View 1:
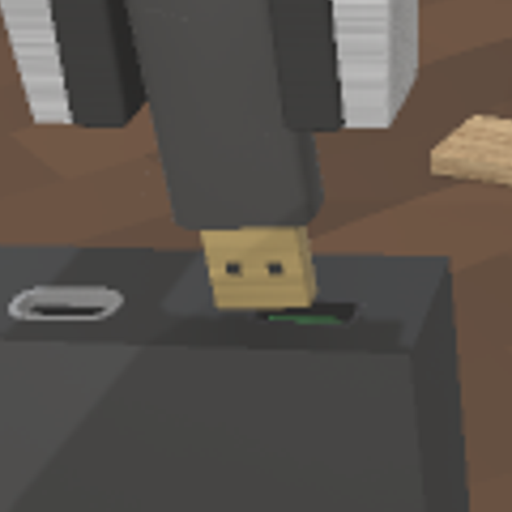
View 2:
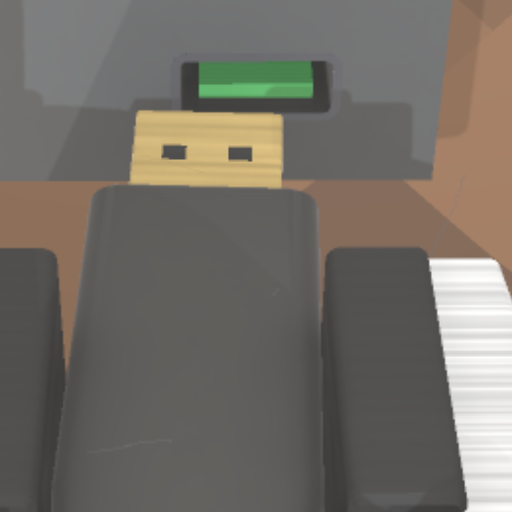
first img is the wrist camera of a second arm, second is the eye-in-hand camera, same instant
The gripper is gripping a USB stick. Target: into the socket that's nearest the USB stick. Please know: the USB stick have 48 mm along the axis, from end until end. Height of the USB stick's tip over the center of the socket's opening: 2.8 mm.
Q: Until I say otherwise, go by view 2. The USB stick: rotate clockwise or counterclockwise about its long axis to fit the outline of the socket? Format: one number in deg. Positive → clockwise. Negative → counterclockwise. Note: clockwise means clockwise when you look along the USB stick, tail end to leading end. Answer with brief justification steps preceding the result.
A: Across its leading end, its midline runs from [137, 130] to [281, 134]
Matched to the socket, that would run from [137, 130] to [281, 134]
So it's rolled about 0°
Answer: 0
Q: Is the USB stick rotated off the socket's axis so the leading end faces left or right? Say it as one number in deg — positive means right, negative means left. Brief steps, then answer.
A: Leading end at [209, 132]
30 mm back along its center line: [194, 390]
If it were straight, that would be at [214, 385]
The difference has a component of 19.4 px left
At about 14.19 px/mm, that's 19.4 / 14.19 = 1.4 mm
Its tail end leans asin(1.4 / 30) = 3° that way, so its leading end points right
Answer: 3
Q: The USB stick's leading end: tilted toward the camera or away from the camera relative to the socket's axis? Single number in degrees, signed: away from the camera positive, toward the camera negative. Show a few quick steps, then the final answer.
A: If it were straight, the USB stick would be seen about 36° from end-on
It's seen about 37° from end-on
Its tail end leans 37 - 36 = 1° away from the camera, so its leading end points toward the camera
Answer: -1
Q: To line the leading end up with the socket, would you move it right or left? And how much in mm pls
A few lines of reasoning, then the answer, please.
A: Leading end at [209, 132], socket at [256, 87]
Gap along the axis ≈ 2.8 mm
Pushed straight in, it lands at [209, 112]
Its miss has a component of 48.0 px left
Scale that way ≈ 11.92 px/mm
Offset = 48.0 / 11.92 = 4.0 mm
Answer: Right, 4.0 mm
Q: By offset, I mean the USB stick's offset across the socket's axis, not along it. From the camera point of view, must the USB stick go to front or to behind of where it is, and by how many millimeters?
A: To front, 2.4 mm
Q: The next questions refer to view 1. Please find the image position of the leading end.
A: [267, 300]
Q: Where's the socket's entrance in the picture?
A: [305, 311]
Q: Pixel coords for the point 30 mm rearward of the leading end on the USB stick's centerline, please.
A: [223, 75]
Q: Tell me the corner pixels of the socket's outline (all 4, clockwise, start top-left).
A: [262, 300], [358, 303], [349, 323], [251, 319]
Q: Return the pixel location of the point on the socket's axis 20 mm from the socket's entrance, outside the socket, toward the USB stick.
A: [287, 166]
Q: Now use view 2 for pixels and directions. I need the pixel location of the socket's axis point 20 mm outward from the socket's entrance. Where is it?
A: [264, 240]
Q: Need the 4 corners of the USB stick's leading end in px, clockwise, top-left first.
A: [136, 108], [282, 112], [280, 155], [138, 151]
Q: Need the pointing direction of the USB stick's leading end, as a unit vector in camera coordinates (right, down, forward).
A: [0.03, -0.69, 0.73]
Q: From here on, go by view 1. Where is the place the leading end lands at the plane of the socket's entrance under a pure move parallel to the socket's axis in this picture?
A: [270, 320]
